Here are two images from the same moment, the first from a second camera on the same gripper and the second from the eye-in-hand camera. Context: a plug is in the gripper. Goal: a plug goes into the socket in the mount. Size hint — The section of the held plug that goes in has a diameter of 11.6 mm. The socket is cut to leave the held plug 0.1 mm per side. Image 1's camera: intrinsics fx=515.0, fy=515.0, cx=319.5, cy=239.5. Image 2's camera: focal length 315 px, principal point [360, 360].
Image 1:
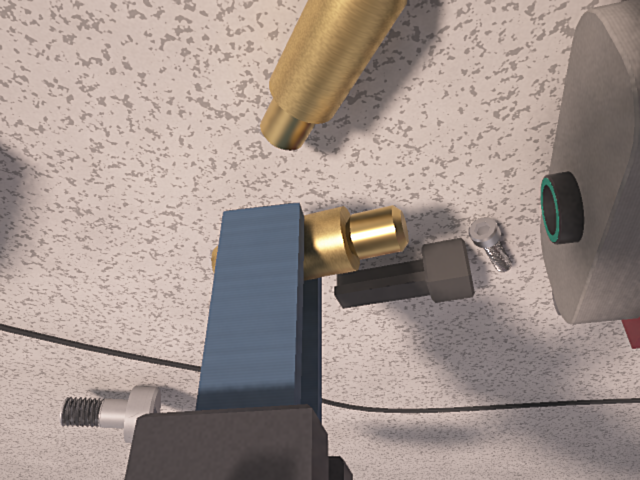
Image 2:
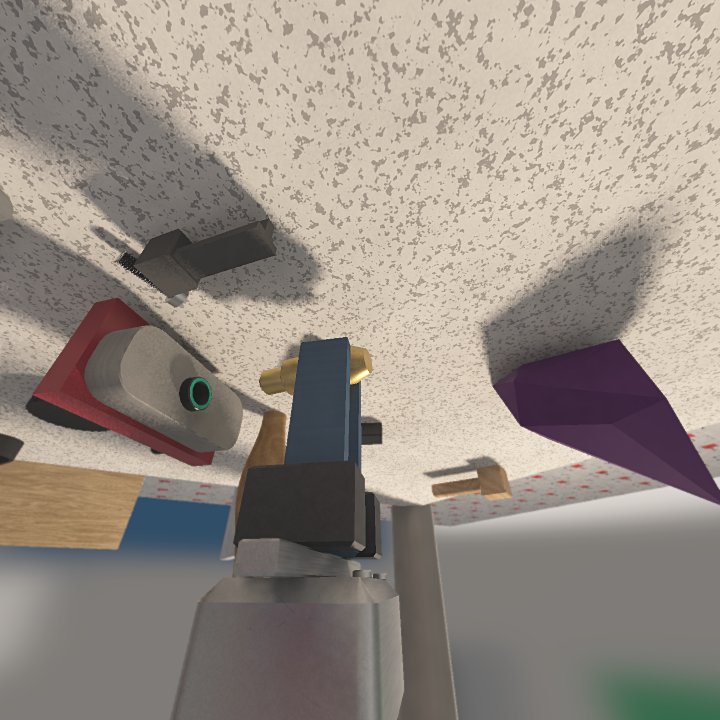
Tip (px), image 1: [404, 226]
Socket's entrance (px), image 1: [549, 210]
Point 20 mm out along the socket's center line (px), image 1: [461, 222]
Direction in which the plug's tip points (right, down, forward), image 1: [0.94, -0.20, -0.29]
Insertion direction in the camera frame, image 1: [0.97, -0.13, -0.19]
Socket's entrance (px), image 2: [201, 393]
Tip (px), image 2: [264, 383]
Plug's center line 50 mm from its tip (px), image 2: [365, 361]
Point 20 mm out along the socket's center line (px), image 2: [238, 388]
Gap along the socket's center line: 33 mm
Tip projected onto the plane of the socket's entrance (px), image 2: [201, 391]
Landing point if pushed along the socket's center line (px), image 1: [548, 206]
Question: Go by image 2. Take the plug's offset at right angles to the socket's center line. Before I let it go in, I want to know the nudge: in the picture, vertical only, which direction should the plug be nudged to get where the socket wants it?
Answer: Down
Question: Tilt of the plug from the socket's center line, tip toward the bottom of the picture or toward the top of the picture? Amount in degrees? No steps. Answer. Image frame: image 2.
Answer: Down, 4°
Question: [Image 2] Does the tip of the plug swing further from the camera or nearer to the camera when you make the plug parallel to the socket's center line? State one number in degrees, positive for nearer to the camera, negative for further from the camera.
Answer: 6
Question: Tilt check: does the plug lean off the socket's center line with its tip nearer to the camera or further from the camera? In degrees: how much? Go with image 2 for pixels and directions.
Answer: Further, 6°
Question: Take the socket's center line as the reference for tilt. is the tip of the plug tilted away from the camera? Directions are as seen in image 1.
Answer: no
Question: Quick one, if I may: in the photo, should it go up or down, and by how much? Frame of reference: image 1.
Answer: Down, 1 mm
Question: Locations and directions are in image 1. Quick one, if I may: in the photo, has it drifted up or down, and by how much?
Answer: Up, 1 mm
